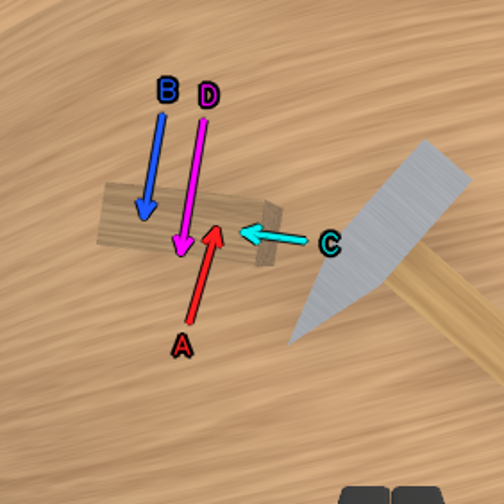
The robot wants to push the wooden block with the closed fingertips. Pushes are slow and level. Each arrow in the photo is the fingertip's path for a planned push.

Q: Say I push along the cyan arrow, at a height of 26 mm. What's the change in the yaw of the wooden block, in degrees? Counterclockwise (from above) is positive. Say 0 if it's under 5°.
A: 0
